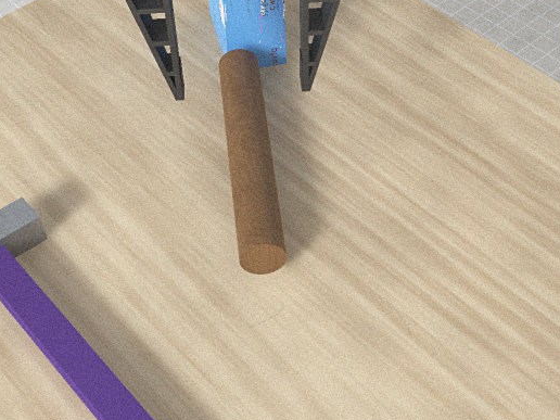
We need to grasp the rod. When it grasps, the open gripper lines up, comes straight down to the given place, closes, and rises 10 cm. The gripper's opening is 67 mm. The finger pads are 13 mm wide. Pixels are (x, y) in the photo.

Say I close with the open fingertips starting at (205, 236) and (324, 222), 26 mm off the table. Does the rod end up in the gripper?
No.
